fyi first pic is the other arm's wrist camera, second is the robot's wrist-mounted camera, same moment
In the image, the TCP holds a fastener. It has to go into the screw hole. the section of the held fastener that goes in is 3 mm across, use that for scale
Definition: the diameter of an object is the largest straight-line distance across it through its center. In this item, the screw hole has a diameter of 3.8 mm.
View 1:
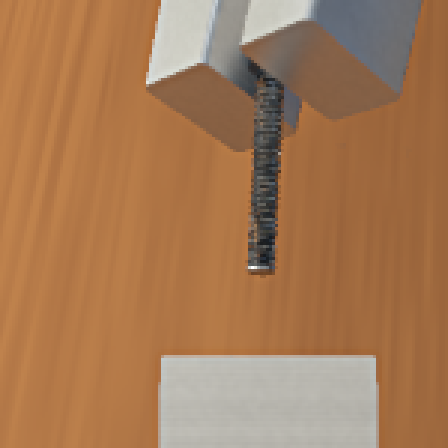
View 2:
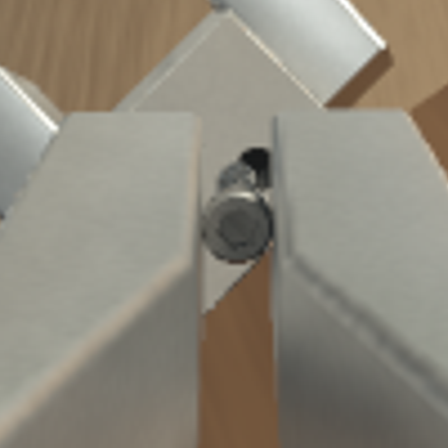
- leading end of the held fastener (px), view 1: (261, 271)
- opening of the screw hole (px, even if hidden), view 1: (246, 380)
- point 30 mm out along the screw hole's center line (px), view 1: (247, 94)
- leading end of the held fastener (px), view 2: (236, 180)
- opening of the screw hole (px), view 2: (257, 169)
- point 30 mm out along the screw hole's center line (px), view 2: (278, 210)
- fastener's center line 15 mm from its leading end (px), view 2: (237, 208)
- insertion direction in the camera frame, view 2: [-0.05, 0.08, 1.00]
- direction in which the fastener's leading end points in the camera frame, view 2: [-0.02, 0.05, 1.00]
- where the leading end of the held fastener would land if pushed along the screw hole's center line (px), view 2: (232, 168)
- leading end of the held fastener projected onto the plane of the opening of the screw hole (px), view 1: (260, 377)
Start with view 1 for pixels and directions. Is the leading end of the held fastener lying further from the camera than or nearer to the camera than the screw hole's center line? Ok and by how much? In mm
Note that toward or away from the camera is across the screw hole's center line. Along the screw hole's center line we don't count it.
1.6 mm nearer
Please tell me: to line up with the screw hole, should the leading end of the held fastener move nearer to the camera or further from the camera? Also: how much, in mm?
1.6 mm further
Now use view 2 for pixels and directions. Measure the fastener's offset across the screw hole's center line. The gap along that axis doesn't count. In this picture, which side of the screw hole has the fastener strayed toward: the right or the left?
It has strayed toward the left.
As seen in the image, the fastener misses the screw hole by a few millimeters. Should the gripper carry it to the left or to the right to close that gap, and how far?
To the right, 2.1 mm
